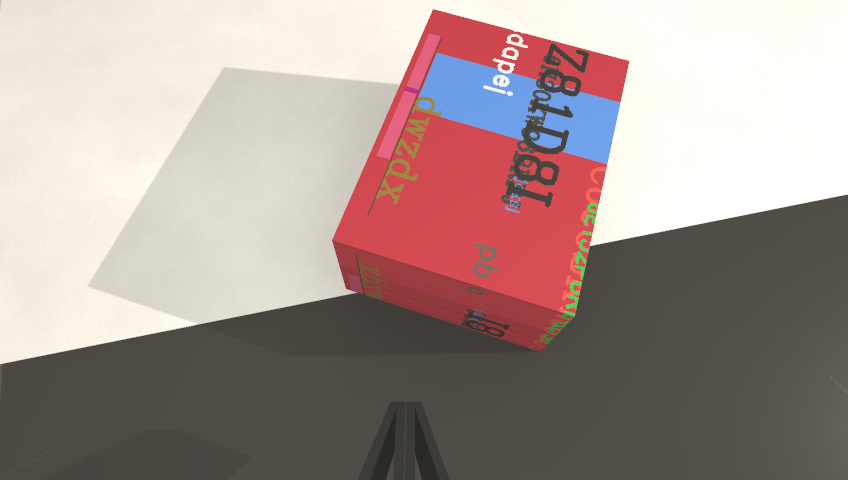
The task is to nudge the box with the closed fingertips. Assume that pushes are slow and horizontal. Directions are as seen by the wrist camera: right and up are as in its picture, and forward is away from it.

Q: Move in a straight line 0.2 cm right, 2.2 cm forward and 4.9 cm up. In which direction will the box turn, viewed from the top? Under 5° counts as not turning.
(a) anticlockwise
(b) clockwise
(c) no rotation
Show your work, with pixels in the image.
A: The push goes from (405, 421) to (416, 221).
In the image, it goes mostly up.
The center of mass is at (485, 176). Projected to the push's height, it's at (489, 161).
The push's line passes left of the center of mass.
Pushing up, left of the center of mass, turns it clockwise.
Answer: b
